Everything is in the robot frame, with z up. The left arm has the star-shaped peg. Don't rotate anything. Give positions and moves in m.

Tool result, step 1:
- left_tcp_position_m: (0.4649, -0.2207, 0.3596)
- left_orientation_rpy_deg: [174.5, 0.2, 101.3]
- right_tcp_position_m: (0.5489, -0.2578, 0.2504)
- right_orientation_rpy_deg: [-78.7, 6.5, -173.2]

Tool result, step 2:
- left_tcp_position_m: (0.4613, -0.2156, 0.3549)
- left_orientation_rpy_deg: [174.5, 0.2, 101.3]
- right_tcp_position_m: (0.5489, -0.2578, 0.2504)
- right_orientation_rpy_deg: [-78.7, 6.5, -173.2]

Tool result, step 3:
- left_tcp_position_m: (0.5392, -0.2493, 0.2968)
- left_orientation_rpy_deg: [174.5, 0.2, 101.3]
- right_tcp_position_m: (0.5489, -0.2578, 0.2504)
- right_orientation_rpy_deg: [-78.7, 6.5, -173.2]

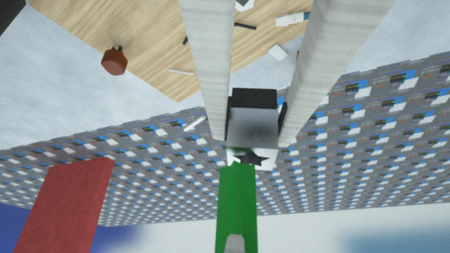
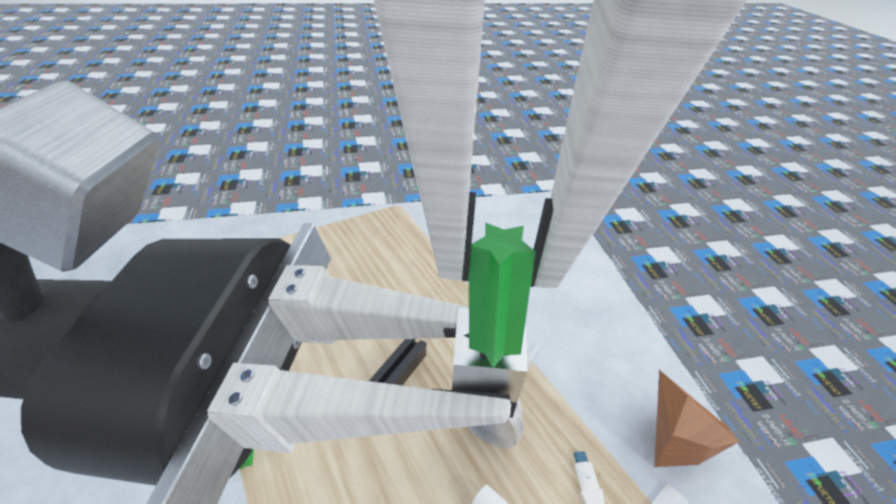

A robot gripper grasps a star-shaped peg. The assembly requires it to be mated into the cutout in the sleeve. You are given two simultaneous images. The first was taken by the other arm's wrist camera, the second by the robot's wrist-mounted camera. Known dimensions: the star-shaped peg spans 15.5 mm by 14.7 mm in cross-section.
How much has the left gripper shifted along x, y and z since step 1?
(0.0743, -0.0286, -0.0628)

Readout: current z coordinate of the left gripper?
0.2968 m

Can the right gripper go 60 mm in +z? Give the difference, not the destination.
(0.0000, 0.0000, 0.0600)
